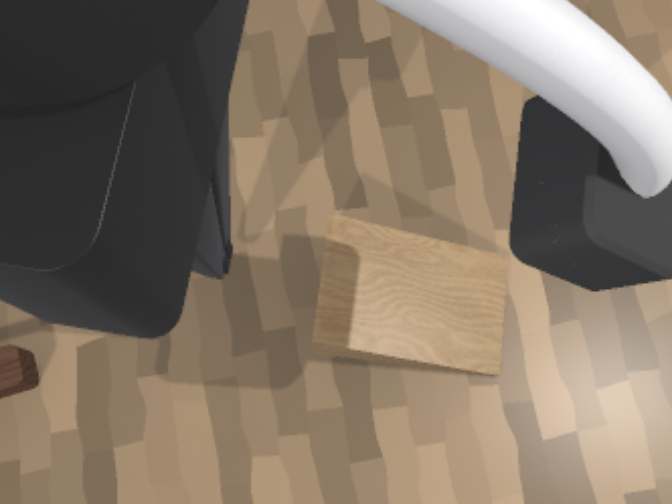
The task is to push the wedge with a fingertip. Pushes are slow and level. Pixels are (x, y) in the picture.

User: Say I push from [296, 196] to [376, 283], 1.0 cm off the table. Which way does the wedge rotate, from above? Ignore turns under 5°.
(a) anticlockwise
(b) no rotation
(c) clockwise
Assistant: b
